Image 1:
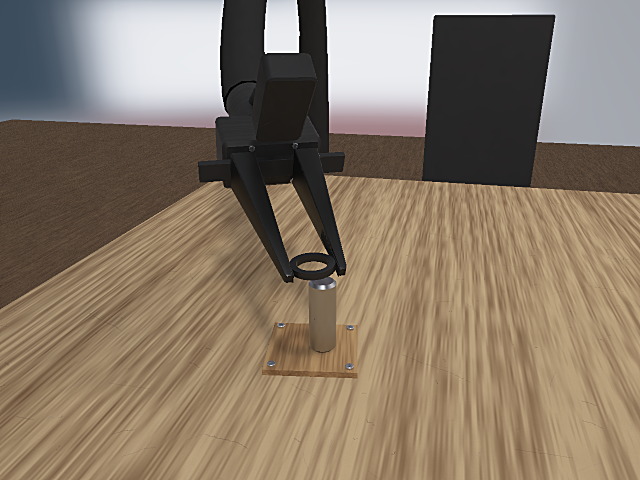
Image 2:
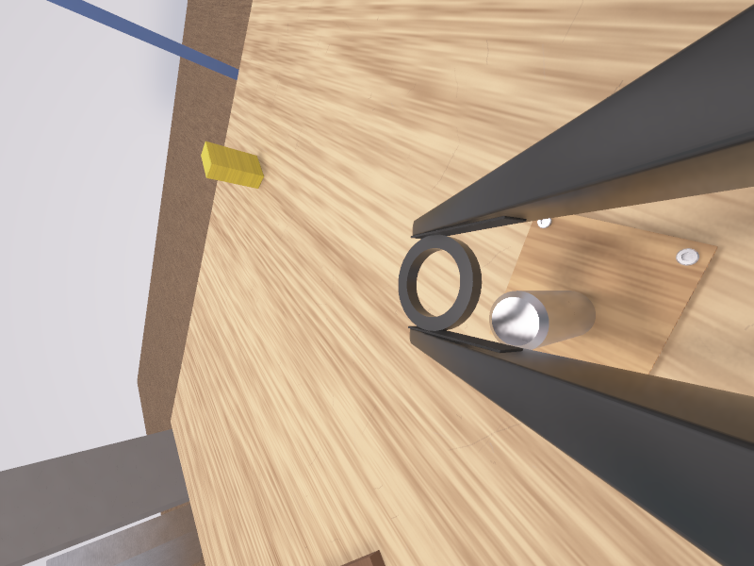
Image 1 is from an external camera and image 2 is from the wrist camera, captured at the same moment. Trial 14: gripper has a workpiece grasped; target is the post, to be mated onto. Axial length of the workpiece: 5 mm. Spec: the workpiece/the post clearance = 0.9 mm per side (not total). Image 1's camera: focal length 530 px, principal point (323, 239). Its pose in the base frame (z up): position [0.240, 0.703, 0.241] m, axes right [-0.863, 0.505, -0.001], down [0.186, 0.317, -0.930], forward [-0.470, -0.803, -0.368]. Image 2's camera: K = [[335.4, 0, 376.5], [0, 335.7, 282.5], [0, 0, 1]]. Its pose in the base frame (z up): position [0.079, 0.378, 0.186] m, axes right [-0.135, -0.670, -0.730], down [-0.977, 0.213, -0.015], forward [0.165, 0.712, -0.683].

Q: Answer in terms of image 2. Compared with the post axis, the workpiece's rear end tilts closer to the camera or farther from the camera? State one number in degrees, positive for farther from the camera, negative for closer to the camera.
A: +3
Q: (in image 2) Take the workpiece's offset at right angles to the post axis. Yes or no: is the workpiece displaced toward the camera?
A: No
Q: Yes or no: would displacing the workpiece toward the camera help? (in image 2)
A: Yes
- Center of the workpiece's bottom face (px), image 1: (312, 269)
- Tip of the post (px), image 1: (322, 280)
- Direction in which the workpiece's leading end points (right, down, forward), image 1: [0.03, 0.90, 0.42]
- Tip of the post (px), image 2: (514, 321)
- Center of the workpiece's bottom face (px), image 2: (441, 283)
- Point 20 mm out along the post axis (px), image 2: (480, 326)
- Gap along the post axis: 17 mm
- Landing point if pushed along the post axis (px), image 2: (470, 284)
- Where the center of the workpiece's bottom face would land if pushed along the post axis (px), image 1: (312, 293)
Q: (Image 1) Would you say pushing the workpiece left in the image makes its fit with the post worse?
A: Yes
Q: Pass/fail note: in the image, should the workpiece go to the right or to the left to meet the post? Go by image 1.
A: To the right
